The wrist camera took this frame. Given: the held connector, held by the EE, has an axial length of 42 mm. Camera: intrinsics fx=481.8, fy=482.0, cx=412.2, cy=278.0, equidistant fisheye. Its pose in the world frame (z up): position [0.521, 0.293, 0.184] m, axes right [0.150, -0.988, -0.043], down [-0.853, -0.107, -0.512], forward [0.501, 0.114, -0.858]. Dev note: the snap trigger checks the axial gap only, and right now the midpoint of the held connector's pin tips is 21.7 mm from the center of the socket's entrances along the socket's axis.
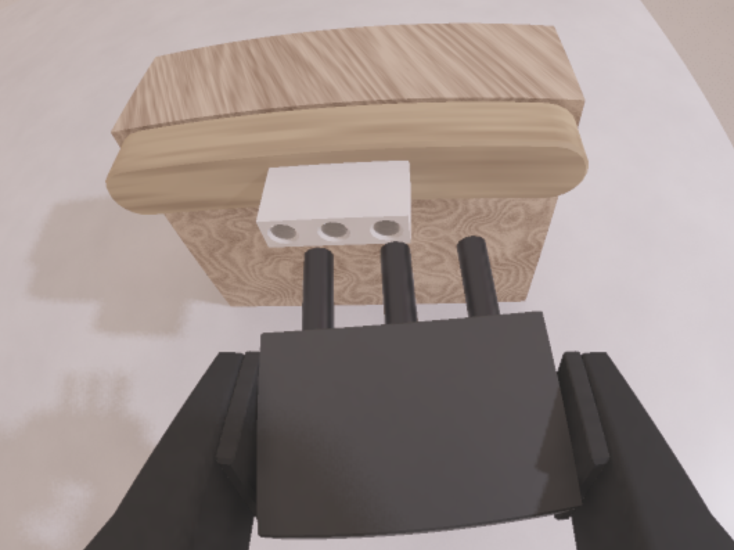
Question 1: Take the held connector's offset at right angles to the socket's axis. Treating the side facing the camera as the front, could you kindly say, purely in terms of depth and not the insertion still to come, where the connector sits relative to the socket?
In front of it

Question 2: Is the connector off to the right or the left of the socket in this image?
The right
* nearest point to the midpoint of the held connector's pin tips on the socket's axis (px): [324, 319]
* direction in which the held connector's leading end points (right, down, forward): [-0.09, -0.85, 0.52]

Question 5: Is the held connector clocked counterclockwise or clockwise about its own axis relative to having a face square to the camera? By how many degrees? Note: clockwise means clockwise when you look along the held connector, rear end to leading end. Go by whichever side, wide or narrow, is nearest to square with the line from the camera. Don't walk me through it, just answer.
1° clockwise

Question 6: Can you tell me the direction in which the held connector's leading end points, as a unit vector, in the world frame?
[0.97, 0.24, -0.01]

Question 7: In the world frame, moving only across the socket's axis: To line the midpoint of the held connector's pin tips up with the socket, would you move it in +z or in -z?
-z
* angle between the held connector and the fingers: 19°
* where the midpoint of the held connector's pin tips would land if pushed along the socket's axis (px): [397, 152]
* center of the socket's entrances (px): [333, 232]

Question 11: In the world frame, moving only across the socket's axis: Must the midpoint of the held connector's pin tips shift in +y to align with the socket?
yes
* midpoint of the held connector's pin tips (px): [395, 250]

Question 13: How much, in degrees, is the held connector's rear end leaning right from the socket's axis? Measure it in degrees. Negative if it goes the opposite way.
5

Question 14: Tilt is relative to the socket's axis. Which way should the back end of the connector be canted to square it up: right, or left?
It should be canted left.

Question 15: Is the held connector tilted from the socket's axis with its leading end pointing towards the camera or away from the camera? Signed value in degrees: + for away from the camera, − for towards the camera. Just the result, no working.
1
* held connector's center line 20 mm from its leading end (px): [405, 371]

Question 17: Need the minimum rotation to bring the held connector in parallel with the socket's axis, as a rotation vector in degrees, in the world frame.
[0, 0, -5]

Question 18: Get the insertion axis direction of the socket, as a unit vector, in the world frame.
[0.99, 0.15, 0.00]
